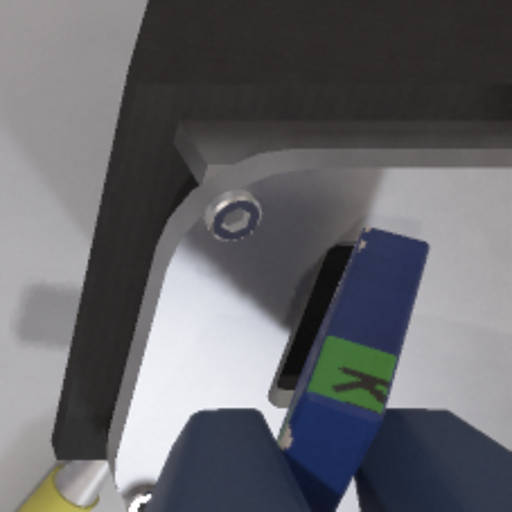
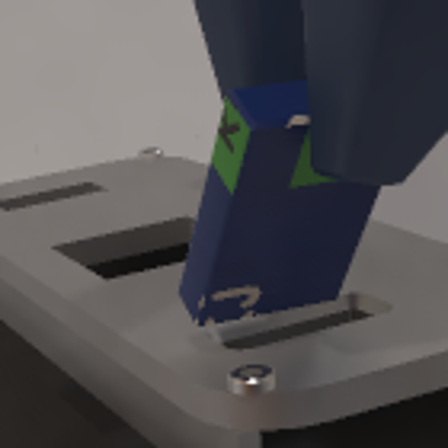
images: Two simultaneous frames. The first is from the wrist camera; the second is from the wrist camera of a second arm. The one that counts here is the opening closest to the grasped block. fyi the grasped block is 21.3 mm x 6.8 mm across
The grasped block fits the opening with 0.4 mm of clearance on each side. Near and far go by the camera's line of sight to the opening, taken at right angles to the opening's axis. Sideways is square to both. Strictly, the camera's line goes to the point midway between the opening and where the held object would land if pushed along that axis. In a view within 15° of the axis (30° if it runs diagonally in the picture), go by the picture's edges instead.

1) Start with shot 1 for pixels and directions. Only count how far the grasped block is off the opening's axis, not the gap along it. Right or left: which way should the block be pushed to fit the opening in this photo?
It should be pushed to the left.
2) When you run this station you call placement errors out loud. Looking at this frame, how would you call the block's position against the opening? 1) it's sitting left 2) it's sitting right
2
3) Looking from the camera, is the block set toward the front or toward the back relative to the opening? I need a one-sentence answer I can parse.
It is set toward the front.
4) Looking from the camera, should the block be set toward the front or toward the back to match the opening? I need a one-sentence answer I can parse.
It should be set toward the back.
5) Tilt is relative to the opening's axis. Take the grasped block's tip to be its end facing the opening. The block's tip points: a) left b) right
b
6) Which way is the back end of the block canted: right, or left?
It's canted left.
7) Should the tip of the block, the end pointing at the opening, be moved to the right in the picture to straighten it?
No
